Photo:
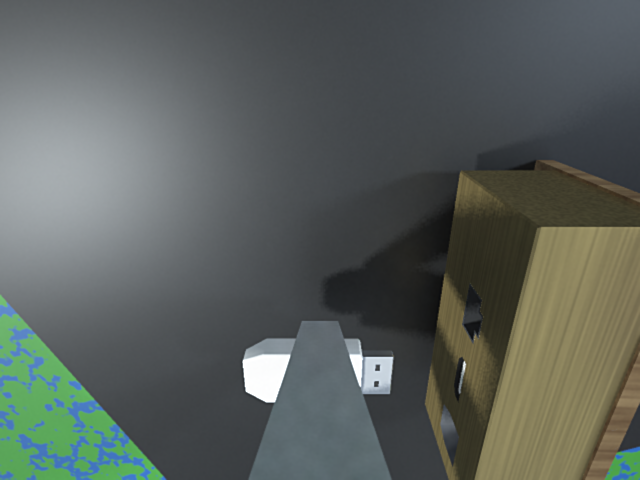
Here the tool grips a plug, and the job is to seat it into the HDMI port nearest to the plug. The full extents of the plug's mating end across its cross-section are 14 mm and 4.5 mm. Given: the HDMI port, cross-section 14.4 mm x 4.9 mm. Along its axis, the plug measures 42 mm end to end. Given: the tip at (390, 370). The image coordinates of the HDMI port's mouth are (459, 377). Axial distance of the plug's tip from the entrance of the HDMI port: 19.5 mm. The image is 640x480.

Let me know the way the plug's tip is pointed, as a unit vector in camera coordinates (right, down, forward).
[1.00, 0.00, 0.00]
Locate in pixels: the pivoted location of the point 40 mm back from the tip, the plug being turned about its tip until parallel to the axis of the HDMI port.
(254, 370)
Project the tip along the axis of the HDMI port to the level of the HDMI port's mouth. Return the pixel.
(456, 370)
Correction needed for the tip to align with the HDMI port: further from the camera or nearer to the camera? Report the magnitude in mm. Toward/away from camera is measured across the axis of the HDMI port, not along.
Nearer, 1 mm
